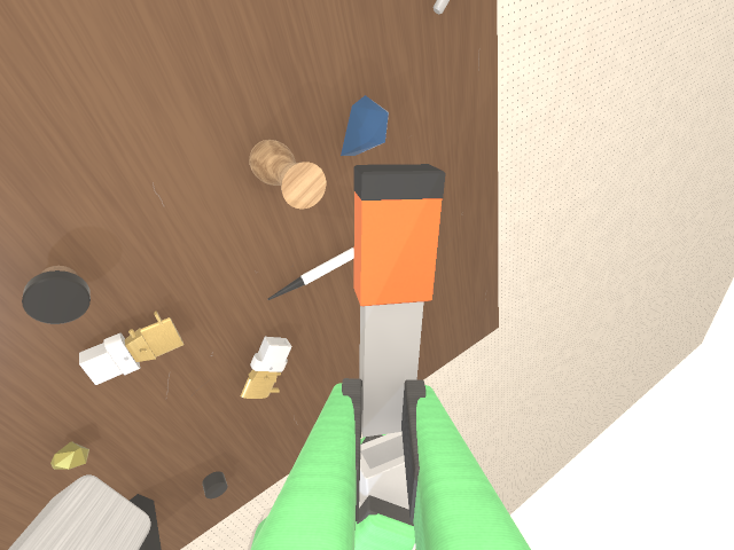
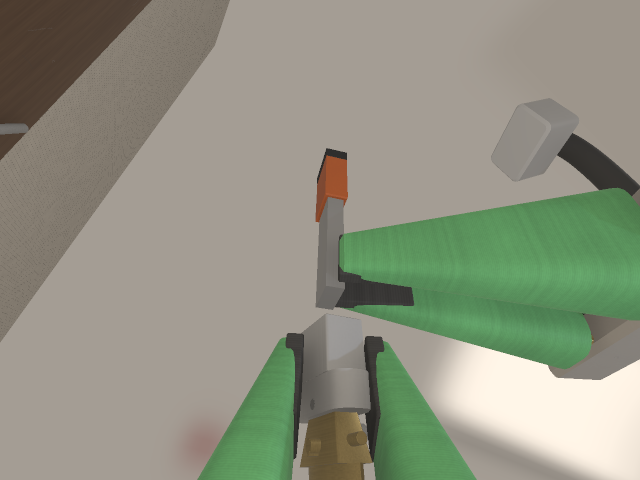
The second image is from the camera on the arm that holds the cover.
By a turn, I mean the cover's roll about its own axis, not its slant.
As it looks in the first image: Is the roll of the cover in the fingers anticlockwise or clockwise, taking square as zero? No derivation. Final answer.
Anticlockwise

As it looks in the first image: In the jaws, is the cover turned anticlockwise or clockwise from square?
Anticlockwise

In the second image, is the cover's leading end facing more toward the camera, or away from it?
Away
